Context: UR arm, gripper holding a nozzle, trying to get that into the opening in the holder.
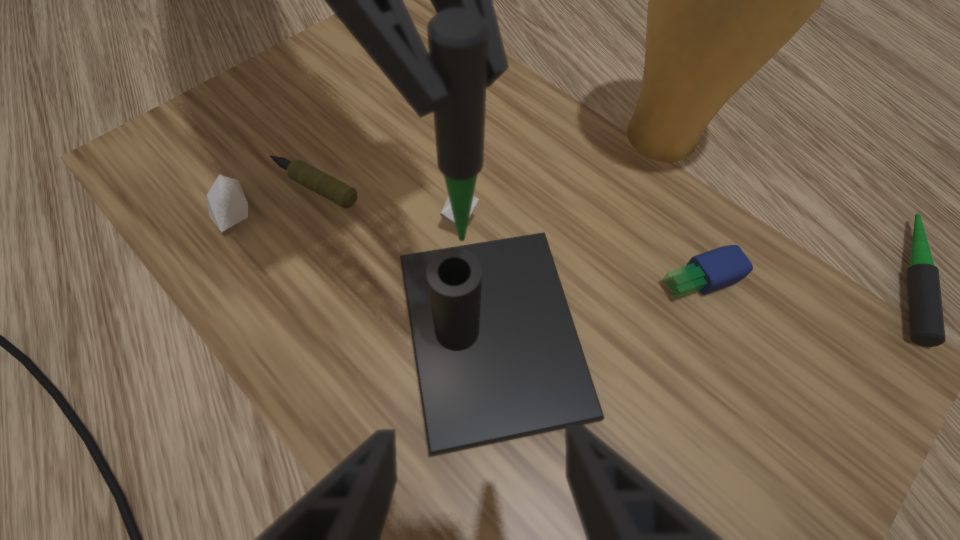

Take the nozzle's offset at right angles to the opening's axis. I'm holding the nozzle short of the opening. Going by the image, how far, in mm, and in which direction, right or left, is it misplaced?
2.9 mm, right

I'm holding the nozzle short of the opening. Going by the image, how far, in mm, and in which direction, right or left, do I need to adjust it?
2.9 mm, left

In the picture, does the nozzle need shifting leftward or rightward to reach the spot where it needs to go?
It needs shifting leftward.

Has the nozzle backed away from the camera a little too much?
Yes

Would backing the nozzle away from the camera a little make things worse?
Yes

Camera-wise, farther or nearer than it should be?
Farther
